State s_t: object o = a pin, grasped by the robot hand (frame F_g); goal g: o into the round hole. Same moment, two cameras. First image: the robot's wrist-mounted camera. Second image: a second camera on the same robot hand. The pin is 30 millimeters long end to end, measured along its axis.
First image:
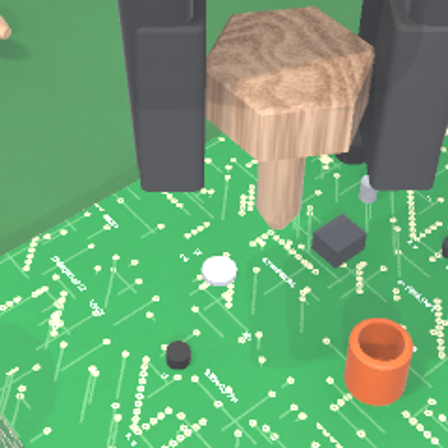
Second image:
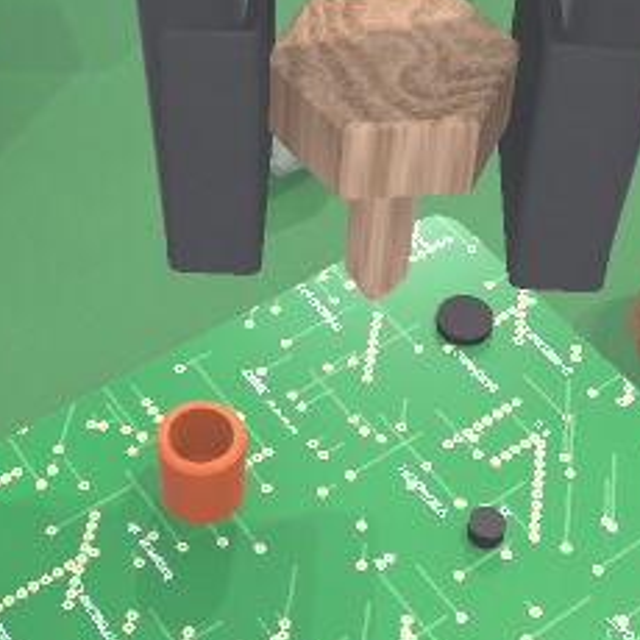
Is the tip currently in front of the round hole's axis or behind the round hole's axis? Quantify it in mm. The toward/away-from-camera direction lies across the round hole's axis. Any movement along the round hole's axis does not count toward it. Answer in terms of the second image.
in front, 1.2 mm
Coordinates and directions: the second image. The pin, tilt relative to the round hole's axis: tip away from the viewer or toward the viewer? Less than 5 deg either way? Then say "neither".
neither
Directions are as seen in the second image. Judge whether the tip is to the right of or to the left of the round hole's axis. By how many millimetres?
right, 17.0 mm
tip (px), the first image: (277, 222)
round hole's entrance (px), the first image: (381, 341)
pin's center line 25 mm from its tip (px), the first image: (287, 84)
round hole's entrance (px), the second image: (200, 434)
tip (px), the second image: (375, 290)
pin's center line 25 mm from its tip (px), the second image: (391, 90)
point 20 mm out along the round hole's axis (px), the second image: (196, 313)
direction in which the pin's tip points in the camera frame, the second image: [0.00, 0.74, 0.67]
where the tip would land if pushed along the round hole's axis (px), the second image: (362, 449)
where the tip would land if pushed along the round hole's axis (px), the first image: (268, 338)
